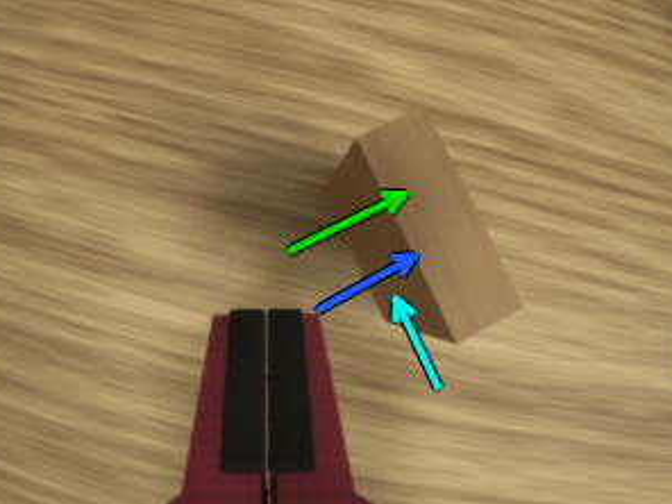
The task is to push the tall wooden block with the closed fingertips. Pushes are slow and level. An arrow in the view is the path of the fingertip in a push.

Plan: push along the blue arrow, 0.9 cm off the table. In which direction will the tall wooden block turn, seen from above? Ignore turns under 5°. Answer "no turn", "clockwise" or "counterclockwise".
counterclockwise
